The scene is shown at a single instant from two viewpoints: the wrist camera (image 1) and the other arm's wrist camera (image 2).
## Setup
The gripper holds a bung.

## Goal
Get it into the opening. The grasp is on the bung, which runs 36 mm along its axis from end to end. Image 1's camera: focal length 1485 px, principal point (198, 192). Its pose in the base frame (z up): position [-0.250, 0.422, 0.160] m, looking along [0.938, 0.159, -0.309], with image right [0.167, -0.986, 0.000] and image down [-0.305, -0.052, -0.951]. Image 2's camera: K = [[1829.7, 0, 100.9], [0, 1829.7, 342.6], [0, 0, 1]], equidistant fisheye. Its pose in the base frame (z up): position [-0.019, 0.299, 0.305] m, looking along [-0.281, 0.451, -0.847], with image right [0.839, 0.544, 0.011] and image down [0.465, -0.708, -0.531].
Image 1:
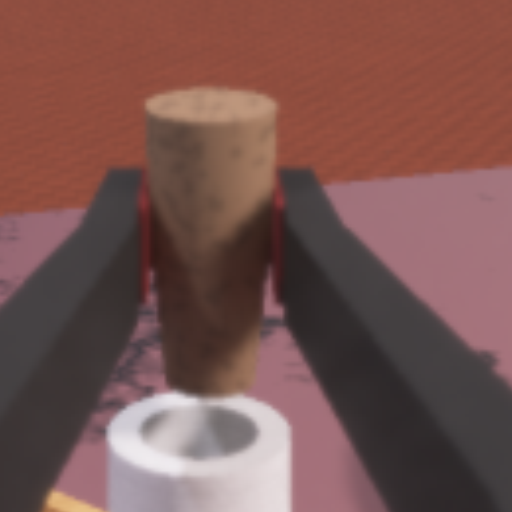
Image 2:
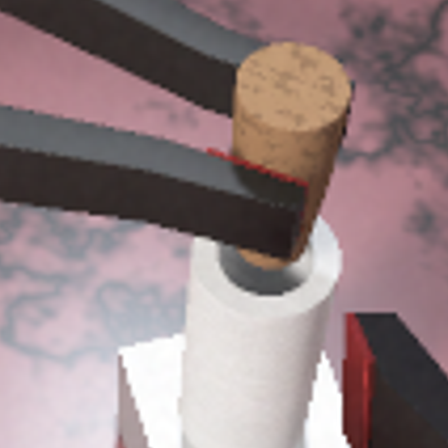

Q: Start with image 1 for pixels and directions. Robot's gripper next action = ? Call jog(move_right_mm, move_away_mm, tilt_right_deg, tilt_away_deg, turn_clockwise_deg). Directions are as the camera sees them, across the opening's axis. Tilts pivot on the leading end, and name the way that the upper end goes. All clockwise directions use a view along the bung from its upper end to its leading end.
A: jog(-1.4, -0.6, 0, 0, 0)
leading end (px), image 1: (210, 379)
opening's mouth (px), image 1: (198, 431)
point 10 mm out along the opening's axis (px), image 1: (198, 358)
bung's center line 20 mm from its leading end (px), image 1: (210, 229)
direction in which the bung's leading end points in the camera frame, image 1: [0.00, 0.95, 0.31]
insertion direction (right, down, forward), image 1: [0.00, 0.95, 0.31]
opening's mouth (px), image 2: (266, 255)
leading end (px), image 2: (270, 237)
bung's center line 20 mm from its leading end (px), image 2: (283, 156)
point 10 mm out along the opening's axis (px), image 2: (272, 217)
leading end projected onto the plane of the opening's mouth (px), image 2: (267, 263)
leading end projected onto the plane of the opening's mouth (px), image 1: (209, 428)
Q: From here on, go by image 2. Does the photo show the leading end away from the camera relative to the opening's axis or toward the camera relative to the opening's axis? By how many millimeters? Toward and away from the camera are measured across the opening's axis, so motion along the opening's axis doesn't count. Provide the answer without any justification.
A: 1 mm toward
